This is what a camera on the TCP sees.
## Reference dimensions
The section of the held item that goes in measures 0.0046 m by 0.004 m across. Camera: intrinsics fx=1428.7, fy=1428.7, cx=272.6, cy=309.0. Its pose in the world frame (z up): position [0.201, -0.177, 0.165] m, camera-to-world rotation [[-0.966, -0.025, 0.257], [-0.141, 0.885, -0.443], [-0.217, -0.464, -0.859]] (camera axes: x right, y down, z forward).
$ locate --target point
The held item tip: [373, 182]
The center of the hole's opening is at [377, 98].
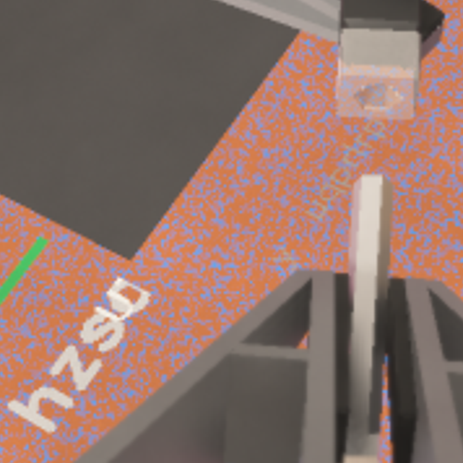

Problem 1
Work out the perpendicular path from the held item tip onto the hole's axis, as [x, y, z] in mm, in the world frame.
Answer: [-0.5, 0.0, 1.9]
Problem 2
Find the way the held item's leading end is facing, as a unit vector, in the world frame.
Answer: [0.06, -1.00, 0.02]
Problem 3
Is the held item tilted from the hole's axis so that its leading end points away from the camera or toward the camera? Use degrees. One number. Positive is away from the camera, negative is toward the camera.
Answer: 0
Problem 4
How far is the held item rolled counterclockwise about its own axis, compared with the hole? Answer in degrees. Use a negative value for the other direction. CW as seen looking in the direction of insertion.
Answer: 10
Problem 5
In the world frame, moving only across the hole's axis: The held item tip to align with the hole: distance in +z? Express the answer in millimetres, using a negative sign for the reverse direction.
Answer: 1.9
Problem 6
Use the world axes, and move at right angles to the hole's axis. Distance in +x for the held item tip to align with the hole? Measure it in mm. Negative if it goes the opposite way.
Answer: -0.5
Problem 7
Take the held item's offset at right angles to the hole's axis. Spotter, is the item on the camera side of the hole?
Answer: No
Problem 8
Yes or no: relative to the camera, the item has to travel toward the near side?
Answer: Yes
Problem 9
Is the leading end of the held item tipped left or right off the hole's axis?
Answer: right
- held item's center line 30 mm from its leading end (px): [358, 430]
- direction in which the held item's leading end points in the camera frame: [0.08, -0.90, 0.44]
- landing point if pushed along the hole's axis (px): [375, 107]
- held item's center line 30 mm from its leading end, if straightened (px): [367, 430]
